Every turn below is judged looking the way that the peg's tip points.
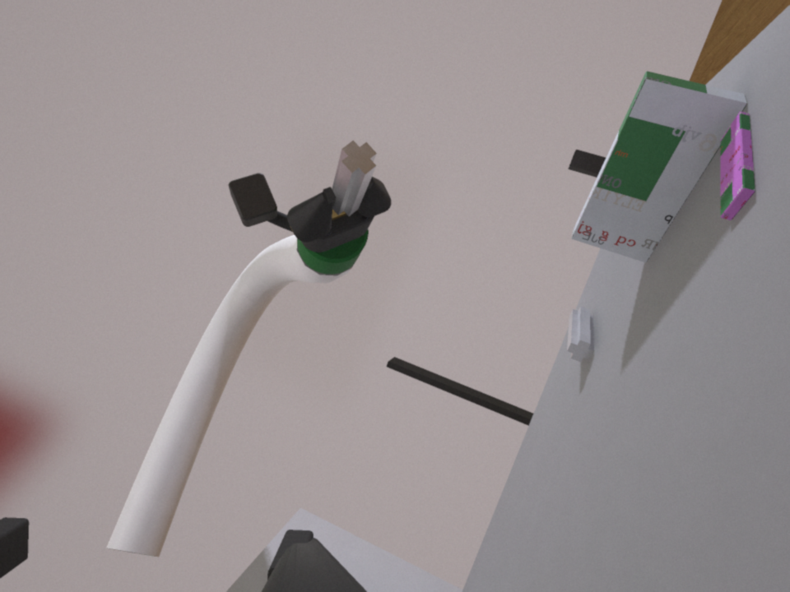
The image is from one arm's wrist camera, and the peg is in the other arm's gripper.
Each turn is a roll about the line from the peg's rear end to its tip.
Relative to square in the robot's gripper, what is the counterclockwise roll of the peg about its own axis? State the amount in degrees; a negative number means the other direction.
-17.3

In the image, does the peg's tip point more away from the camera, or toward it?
Toward
